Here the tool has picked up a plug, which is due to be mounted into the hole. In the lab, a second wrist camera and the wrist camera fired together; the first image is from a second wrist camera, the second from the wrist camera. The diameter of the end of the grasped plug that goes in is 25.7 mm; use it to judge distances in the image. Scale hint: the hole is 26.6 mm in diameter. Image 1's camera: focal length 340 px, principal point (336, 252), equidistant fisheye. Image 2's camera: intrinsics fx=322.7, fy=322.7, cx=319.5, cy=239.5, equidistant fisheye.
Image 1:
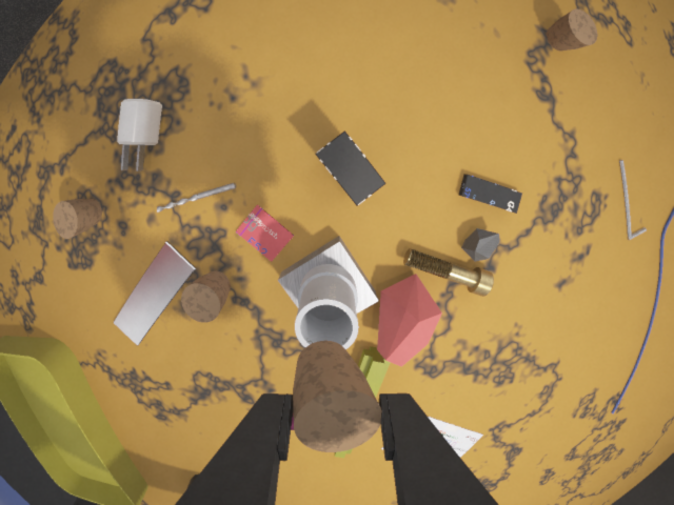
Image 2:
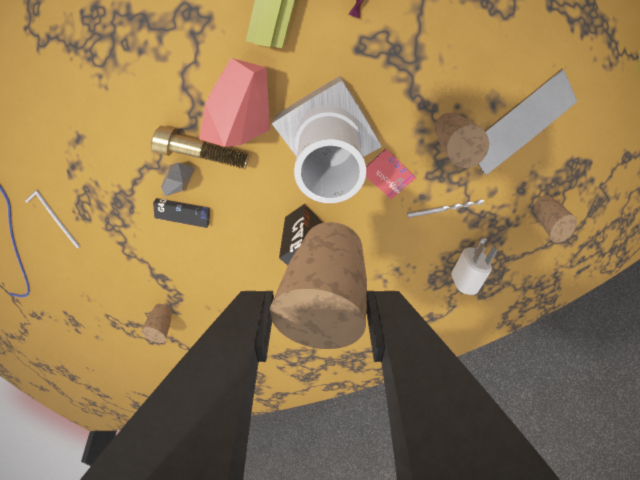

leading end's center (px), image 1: (323, 362)
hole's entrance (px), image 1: (326, 328)
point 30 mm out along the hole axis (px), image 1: (324, 361)
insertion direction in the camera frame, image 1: [0.00, -0.27, 0.96]
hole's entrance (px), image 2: (330, 172)
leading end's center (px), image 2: (333, 245)
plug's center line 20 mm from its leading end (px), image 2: (324, 286)
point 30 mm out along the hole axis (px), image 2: (332, 209)
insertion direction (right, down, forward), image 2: [0.00, -0.63, 0.78]
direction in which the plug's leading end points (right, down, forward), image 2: [0.16, -0.61, 0.77]
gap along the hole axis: 42.1 mm
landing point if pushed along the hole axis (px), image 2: (330, 187)
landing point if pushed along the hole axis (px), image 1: (326, 315)
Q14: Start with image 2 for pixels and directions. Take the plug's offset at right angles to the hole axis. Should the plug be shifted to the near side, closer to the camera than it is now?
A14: Yes
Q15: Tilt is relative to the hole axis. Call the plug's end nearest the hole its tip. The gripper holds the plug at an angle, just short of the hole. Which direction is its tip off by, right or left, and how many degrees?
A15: Right, 9 degrees
